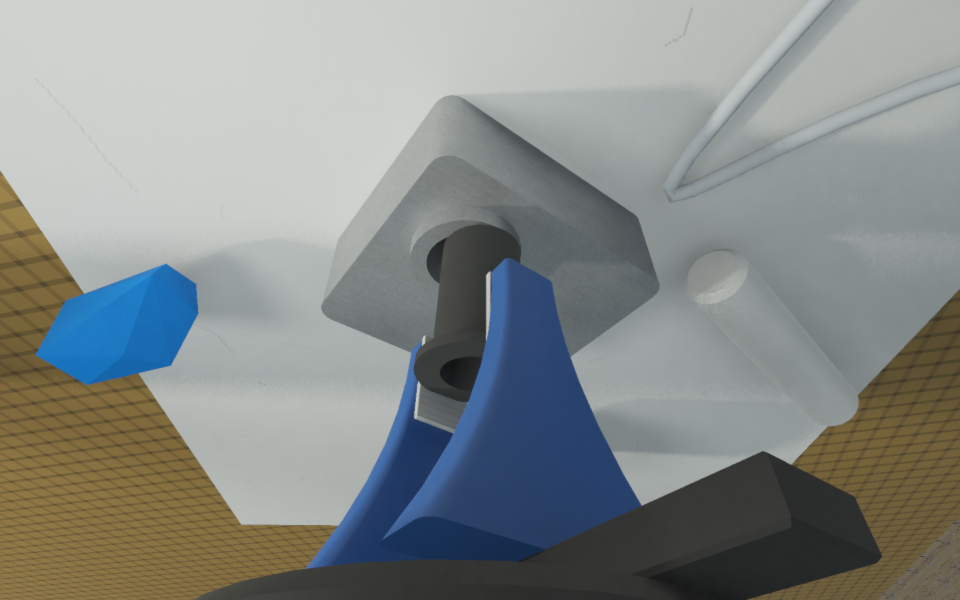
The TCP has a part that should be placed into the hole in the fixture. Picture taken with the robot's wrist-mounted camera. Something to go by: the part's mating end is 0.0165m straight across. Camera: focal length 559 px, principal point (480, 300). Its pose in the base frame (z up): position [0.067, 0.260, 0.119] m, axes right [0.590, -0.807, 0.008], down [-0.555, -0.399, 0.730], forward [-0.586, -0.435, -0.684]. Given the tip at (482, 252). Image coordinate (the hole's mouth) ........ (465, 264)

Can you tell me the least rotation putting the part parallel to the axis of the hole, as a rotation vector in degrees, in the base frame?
[-1, 7, 0]

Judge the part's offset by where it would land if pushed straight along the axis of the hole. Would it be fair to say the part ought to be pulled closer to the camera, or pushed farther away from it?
pushed

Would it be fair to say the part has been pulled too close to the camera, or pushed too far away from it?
pulled
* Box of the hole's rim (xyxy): [426, 234, 505, 291]
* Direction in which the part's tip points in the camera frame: [0.05, -0.80, 0.60]
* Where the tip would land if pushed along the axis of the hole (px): (481, 248)

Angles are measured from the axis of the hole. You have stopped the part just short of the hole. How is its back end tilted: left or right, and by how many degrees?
Left, 3°
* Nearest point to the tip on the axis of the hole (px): (465, 267)
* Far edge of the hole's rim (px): (466, 291)

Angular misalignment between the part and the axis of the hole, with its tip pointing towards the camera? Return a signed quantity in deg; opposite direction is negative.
6

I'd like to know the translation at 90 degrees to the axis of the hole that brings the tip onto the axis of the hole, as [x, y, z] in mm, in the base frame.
[-5.8, 0.1, 0.0]
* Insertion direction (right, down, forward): [-0.01, -0.73, 0.68]
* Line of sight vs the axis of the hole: 43°

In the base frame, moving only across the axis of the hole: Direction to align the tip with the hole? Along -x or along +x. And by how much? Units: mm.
5.8 mm -x
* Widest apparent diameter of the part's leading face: 77 px
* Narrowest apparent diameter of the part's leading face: 52 px
